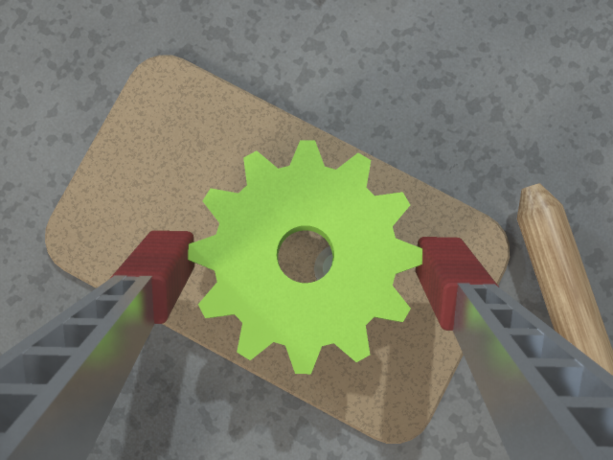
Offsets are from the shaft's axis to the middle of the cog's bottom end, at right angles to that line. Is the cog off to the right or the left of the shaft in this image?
The left
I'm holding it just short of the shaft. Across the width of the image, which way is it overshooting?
To the left.
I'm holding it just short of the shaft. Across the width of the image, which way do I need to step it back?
To the right.
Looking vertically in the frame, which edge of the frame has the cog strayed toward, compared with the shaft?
The top edge
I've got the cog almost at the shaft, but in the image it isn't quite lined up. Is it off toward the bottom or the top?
top
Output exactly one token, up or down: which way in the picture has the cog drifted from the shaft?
up
